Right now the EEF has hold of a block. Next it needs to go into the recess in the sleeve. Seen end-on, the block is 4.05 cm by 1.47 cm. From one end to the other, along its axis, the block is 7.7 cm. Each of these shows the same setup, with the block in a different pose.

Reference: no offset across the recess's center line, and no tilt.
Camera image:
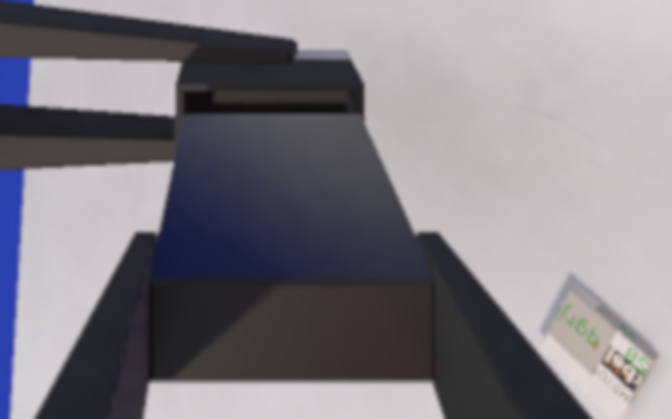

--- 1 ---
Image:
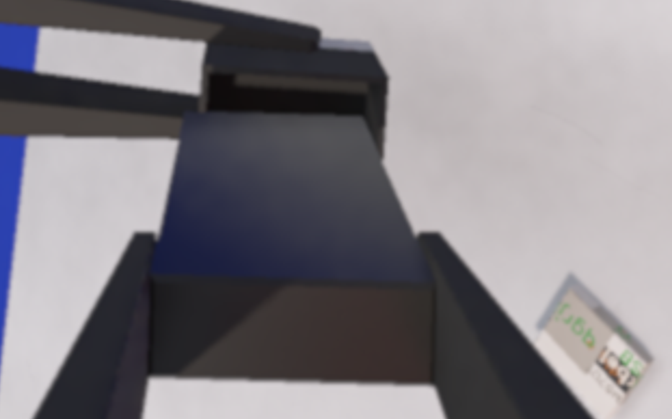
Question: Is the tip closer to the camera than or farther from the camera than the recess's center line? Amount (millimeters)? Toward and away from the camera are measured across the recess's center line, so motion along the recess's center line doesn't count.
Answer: Farther, 2 mm
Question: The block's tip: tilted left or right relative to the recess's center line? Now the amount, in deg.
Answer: Left, 1°
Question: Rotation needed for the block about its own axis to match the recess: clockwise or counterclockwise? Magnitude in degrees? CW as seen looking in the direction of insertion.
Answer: Clockwise, 2°
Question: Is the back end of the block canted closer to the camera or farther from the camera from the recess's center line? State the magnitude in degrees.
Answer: Closer, 2°
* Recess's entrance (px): x=292, y=112
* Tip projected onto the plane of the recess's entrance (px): x=270, y=121

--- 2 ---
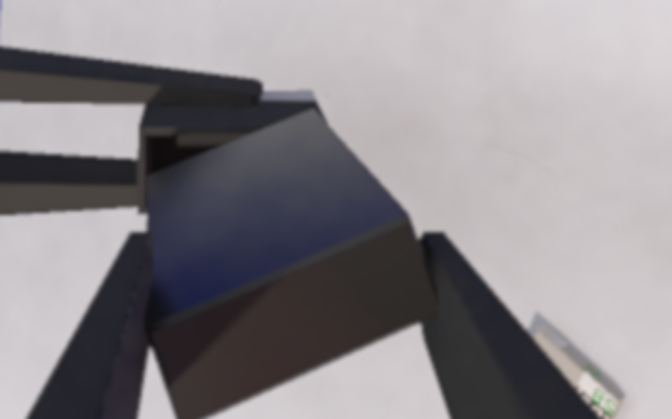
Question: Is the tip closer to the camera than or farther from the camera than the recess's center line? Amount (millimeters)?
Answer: Closer, 3 mm
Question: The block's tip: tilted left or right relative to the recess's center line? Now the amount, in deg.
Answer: Left, 4°
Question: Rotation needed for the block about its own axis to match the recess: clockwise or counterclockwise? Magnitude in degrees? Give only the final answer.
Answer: Clockwise, 20°
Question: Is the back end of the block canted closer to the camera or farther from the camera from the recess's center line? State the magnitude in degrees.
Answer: Closer, 3°
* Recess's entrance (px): x=234, y=170
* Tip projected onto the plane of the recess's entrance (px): x=240, y=154

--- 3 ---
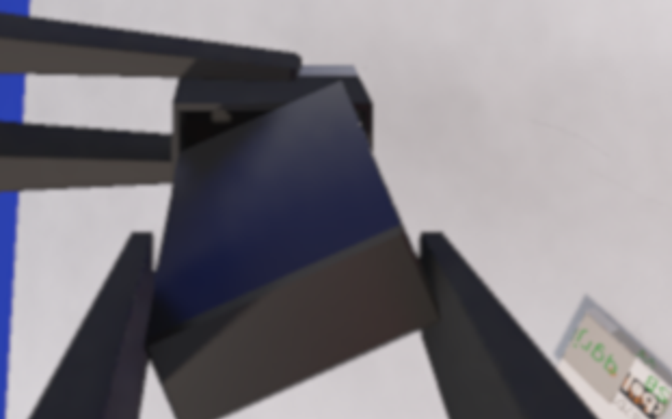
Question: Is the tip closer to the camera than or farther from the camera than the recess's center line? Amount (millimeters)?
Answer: Closer, 1 mm
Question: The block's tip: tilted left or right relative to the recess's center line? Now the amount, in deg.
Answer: 0°
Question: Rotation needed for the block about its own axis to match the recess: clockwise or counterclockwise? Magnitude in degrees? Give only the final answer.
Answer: Clockwise, 24°
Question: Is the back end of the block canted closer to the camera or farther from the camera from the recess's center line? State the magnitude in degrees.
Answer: 0°
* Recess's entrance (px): x=272, y=148
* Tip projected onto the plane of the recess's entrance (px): x=272, y=144

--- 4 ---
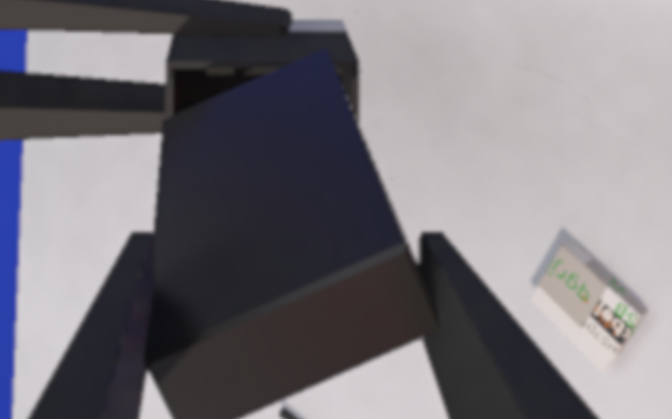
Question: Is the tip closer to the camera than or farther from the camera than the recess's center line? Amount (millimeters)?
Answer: Closer, 2 mm
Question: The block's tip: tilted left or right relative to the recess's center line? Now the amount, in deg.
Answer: Left, 3°
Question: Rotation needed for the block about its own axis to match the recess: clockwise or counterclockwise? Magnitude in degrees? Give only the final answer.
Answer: Clockwise, 24°
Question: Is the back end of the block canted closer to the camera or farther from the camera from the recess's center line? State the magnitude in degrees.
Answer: Farther, 3°
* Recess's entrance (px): x=262, y=103
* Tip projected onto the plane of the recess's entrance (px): x=256, y=95

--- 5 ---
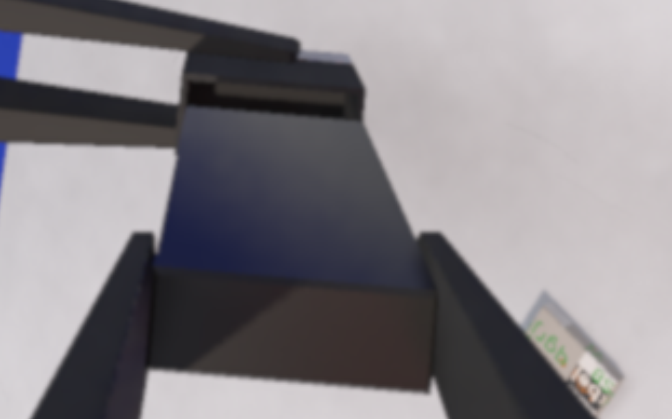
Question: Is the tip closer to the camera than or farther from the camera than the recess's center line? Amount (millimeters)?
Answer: Closer, 1 mm
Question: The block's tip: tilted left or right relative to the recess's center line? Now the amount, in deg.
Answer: 0°
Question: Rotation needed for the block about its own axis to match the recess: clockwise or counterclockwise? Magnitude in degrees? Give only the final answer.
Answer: 0°
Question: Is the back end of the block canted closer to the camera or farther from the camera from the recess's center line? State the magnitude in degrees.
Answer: 0°
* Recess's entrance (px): x=270, y=121
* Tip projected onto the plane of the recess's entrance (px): x=269, y=119

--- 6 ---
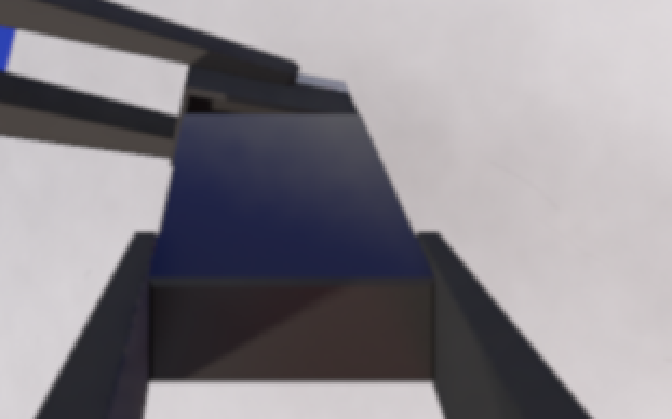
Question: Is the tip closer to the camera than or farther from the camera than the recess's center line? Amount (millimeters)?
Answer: Closer, 7 mm
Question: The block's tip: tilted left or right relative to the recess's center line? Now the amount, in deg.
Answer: 0°
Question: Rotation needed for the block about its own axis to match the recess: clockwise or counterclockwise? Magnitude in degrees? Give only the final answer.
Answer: Clockwise, 10°
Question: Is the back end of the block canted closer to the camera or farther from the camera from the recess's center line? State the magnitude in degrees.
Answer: 0°
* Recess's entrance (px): x=265, y=142
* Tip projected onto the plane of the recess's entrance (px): x=268, y=113

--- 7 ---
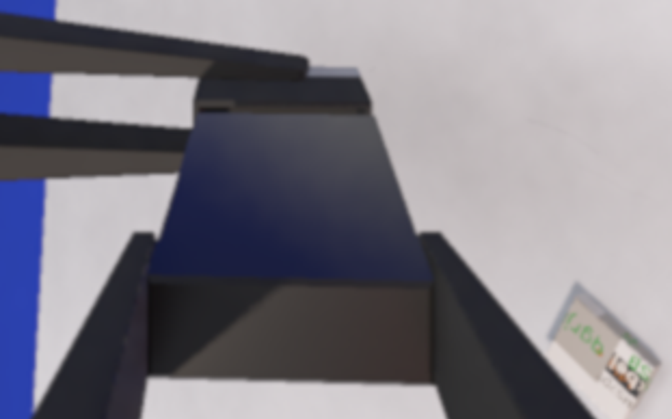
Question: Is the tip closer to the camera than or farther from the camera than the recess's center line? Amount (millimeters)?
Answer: Closer, 7 mm
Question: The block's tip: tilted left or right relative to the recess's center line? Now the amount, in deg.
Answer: Right, 1°
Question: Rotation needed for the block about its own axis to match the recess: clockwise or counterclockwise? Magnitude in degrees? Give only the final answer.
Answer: 0°
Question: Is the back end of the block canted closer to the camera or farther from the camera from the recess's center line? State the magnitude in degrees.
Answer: 0°
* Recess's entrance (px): x=282, y=141
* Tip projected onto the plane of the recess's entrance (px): x=282, y=112
